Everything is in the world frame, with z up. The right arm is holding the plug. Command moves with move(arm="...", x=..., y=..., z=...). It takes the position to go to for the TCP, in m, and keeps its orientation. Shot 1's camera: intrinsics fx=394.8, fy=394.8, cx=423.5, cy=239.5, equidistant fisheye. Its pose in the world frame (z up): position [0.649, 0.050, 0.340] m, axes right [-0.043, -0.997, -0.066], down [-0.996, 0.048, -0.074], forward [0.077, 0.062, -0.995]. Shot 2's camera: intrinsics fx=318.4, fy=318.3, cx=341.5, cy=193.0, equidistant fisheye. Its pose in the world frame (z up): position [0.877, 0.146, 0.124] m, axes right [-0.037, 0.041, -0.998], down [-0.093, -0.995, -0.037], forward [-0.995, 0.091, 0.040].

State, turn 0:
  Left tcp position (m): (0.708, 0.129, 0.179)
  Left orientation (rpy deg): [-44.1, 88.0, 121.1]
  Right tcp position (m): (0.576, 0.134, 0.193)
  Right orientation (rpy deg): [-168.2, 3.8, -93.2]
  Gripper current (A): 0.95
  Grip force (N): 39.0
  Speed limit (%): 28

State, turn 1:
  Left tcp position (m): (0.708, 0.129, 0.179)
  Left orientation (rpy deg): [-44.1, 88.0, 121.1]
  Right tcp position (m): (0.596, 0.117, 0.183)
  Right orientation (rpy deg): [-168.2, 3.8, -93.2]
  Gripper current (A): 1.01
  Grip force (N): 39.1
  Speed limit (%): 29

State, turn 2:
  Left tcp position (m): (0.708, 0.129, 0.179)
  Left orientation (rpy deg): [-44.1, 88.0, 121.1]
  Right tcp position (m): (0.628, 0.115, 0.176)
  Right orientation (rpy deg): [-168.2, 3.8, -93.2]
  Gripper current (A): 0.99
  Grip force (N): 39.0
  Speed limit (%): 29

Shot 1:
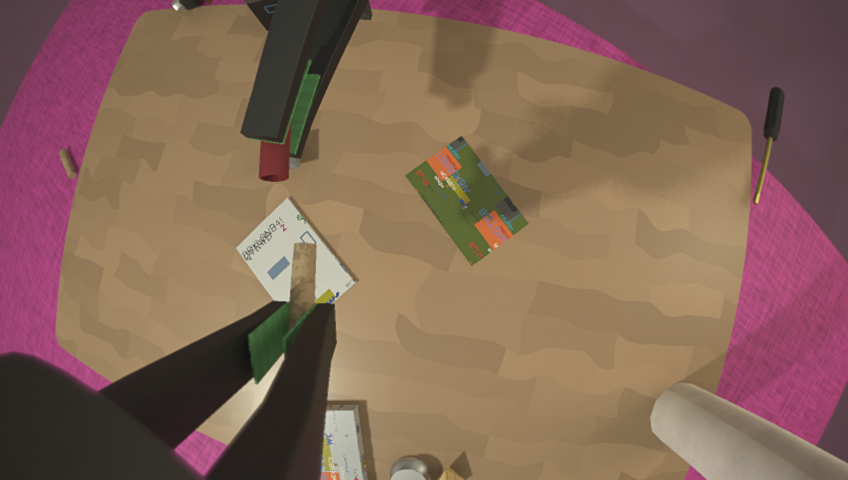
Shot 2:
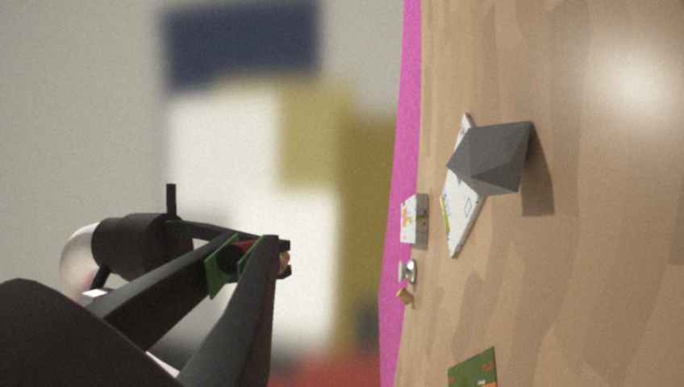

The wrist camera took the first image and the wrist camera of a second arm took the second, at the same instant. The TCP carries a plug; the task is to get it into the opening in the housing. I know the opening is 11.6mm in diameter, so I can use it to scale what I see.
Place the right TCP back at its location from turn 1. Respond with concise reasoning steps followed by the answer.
Now at (0.628, 0.115, 0.176)
Move by (-0.032, 0.002, 0.007)
x: 0.628 - 0.032 = 0.596
y: 0.115 + 0.002 = 0.117
z: 0.176 + 0.007 = 0.183
So: move(arm="right", x=0.596, y=0.117, z=0.183)
